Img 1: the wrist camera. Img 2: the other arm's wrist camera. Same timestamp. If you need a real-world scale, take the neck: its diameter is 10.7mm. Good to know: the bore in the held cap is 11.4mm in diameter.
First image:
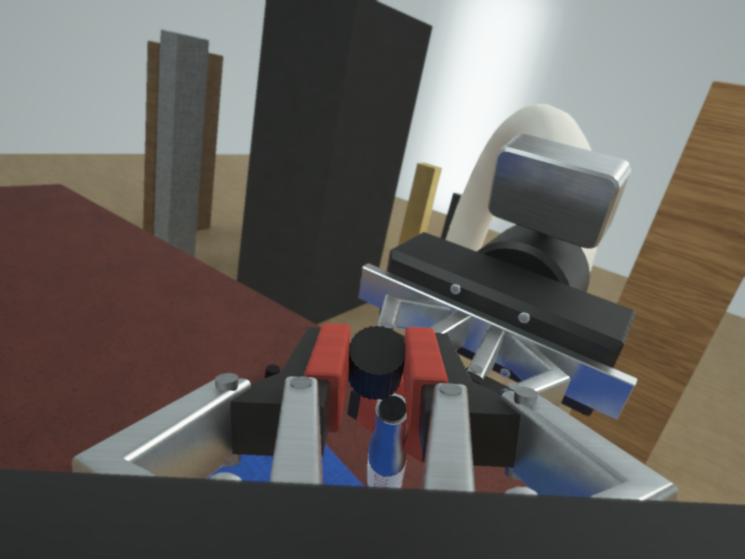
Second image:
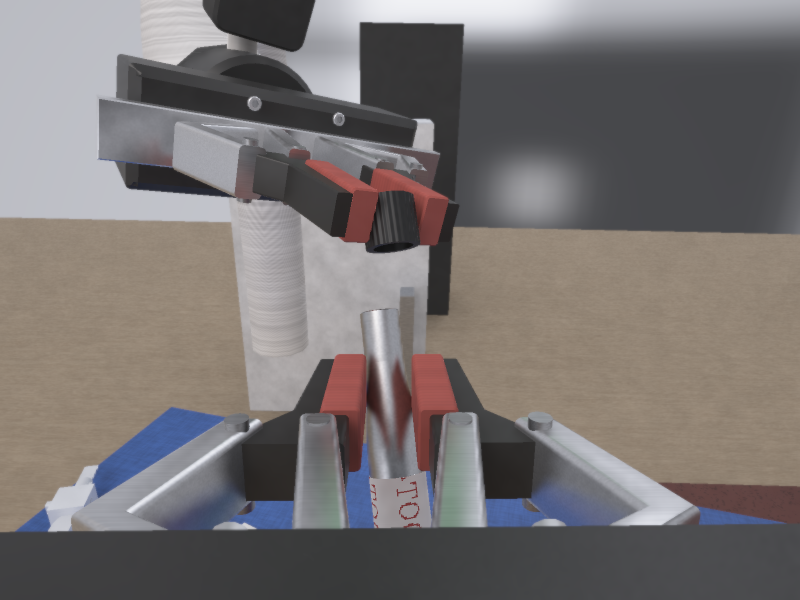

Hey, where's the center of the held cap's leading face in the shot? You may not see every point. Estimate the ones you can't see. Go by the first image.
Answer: [374, 375]

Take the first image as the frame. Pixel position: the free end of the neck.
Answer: [392, 408]

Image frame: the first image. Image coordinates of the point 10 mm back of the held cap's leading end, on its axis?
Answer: [376, 357]

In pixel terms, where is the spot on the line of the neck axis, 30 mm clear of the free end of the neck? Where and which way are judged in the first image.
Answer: [398, 359]

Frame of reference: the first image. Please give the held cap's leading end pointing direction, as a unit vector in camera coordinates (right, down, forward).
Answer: [-0.06, 0.65, 0.75]

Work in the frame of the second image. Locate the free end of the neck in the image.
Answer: [379, 311]

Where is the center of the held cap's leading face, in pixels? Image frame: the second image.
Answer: [393, 247]

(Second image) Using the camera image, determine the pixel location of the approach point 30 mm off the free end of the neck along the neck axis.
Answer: [367, 205]

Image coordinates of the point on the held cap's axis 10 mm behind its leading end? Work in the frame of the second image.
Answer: [388, 212]

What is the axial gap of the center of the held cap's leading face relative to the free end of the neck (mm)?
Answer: 17.8 mm

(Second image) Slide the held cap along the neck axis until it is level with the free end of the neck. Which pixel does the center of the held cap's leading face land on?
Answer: [400, 309]

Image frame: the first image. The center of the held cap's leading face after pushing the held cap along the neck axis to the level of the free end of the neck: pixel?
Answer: [373, 403]

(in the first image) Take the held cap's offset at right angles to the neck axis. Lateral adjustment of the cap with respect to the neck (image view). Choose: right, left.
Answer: Right

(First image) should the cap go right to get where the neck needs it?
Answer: yes

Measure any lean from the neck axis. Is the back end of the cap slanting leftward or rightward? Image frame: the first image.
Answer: It slants rightward.

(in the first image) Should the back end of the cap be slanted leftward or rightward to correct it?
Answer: It should be slanted leftward.

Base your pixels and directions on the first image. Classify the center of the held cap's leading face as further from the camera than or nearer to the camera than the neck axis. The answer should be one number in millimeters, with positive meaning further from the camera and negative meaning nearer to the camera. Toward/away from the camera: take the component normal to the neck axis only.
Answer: 1.2

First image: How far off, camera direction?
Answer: 1.2 mm too far from the camera.
